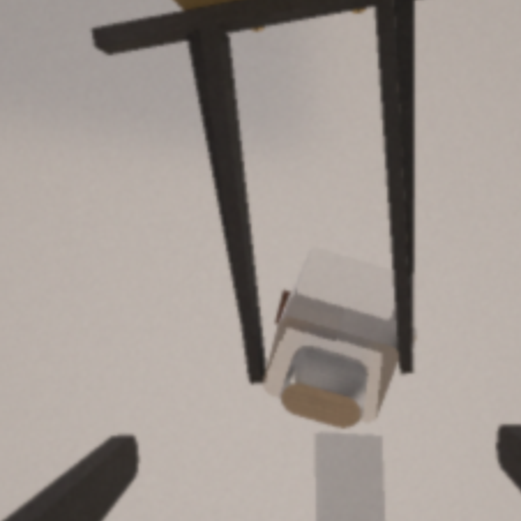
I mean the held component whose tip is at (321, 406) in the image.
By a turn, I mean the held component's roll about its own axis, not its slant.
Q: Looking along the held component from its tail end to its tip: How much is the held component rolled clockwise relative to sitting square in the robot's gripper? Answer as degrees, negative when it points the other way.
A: -23
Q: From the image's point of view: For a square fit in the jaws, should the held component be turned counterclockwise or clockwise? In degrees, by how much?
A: 23 degrees counterclockwise
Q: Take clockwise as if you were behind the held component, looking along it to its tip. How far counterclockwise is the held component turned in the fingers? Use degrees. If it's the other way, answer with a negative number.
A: 23
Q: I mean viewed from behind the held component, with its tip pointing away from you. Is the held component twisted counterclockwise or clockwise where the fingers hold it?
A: counterclockwise
